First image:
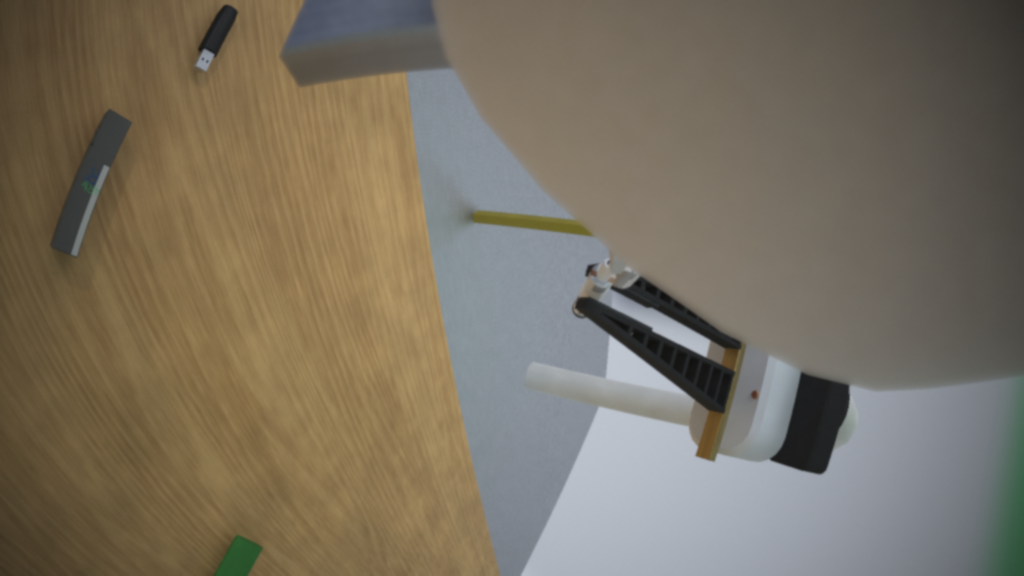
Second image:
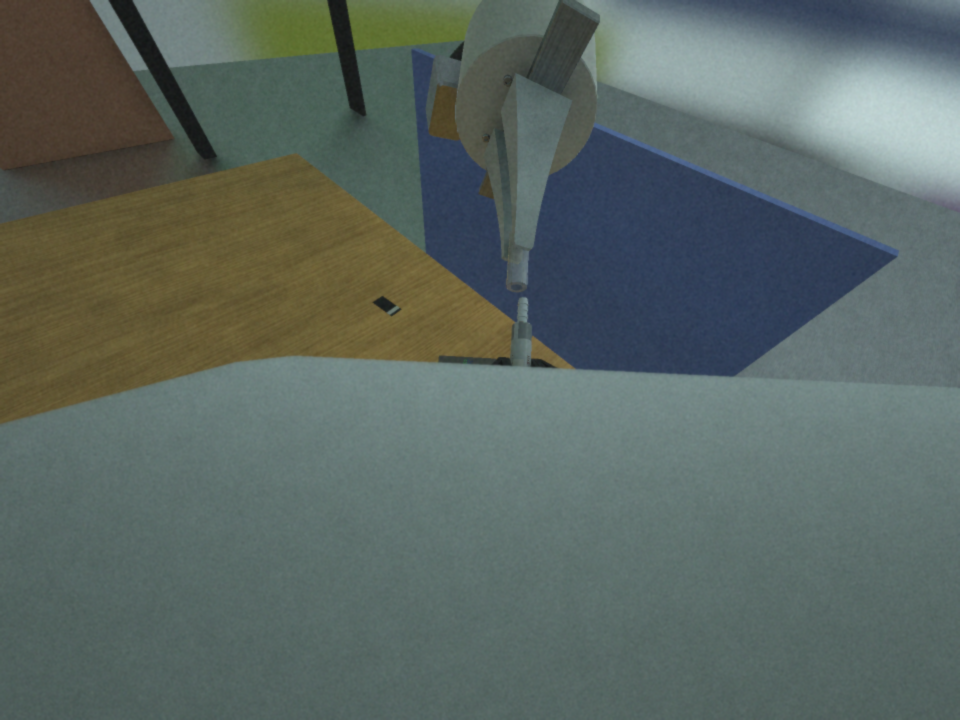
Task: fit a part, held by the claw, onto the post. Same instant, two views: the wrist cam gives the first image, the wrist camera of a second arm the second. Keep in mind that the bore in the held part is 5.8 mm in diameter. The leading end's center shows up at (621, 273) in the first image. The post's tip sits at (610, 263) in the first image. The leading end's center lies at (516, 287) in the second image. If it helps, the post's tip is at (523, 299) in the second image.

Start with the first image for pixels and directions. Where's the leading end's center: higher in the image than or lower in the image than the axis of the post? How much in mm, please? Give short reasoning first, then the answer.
Leading end at (621, 273), post at (610, 263)
Gap along the axis ≈ 4.2 mm
Pushed straight on, it lands at (618, 277)
Its miss has a component of 13.7 px toward the bottom of the picture
Scale that way ≈ 2.78 px/mm
Offset = 13.7 / 2.78 = 4.9 mm
Answer: lower, 4.9 mm

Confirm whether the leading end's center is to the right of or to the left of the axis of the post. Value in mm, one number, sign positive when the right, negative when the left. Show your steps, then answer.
Leading end at (621, 273), post at (610, 263)
Gap along the axis ≈ 4.2 mm
Pushed straight on, it lands at (618, 277)
Its miss has a component of 6.7 px to the right
Scale that way ≈ 2.81 px/mm
Offset = 6.7 / 2.81 = 2.4 mm
Answer: 2.4

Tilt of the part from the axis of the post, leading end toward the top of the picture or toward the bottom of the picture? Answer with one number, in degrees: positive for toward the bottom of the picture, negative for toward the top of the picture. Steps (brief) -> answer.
Leading end at (621, 273)
10 mm back along its center line: (627, 264)
If it were straight, that would be at (627, 264)
The difference has a component of 0.0 px toward the top of the picture
At about 3.06 px/mm, that's 0.0 / 3.06 = 0.0 mm
Its rear end leans asin(0.0 / 10) = 0° that way
Answer: 0
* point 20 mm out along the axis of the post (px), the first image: (623, 243)
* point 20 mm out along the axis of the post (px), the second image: (524, 264)
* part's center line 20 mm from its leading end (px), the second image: (518, 252)
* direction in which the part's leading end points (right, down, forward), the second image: [-0.07, 0.95, -0.29]
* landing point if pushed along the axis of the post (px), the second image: (516, 294)

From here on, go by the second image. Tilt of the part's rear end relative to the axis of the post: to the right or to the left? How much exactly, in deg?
0 degrees

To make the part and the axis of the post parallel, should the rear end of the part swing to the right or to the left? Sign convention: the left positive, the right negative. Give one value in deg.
0

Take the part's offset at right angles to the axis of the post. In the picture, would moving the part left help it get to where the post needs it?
No

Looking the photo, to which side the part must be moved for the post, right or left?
Right
